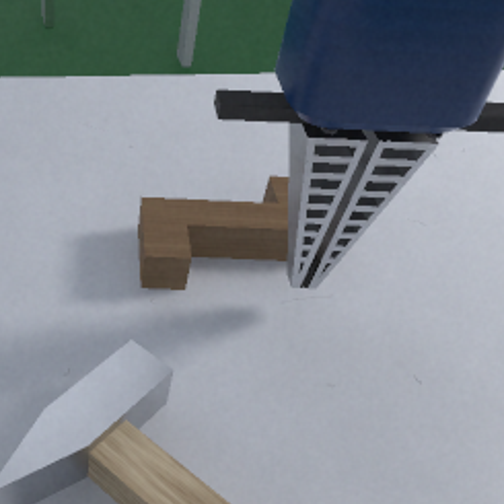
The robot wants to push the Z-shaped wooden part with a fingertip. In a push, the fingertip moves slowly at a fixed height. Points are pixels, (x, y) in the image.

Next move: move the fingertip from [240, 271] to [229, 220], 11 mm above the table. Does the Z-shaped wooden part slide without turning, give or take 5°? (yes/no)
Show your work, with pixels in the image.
In the image, it goes mostly up.
The center of mass is at [230, 229].
The push's line passes through the center of mass.
Pushing up, through the center of mass, slides it with almost no turn.
Answer: yes
